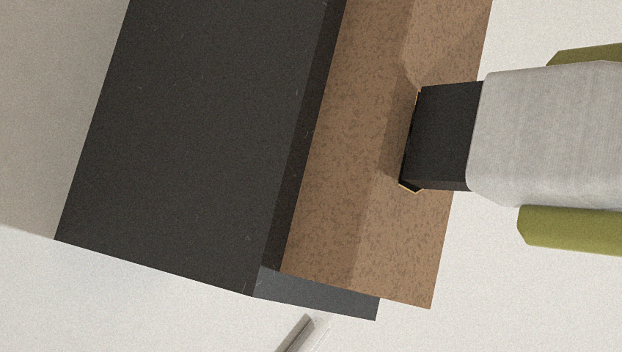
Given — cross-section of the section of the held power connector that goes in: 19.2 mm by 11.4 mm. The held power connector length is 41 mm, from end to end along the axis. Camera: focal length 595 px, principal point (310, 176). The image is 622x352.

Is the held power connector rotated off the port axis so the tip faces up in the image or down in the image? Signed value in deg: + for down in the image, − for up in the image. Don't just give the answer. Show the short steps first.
Tip at (427, 141)
30 mm back along its center line: (575, 139)
If it were straight, that would be at (584, 147)
The difference has a component of 7.3 px up in the image
At about 5.99 px/mm, that's 7.3 / 5.99 = 1.2 mm
Its tail end leans asin(1.2 / 30) = 2° that way, so its tip points down in the image
Answer: +2
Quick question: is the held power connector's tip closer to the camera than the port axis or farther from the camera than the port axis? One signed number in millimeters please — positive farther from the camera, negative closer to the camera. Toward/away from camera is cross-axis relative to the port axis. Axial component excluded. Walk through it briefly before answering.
Tip at (427, 141), port at (422, 145)
Gap along the axis ≈ 3.0 mm
Pushed straight in, it lands at (414, 141)
Its miss has a component of 7.4 px closer to the camera
Scale that way ≈ 2.47 px/mm
Offset = 7.4 / 2.47 = 3.0 mm
Answer: -3.0
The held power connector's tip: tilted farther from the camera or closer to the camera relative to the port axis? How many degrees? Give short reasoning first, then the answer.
If it were straight, the held power connector would be seen about 61° from end-on
It's seen about 53° from end-on
Its tail end leans 61 - 53 = 8° closer to the camera, so its tip points farther from the camera
Answer: farther, 8°
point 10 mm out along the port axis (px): (466, 147)
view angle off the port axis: 60°
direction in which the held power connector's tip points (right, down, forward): [-0.67, -0.03, 0.74]
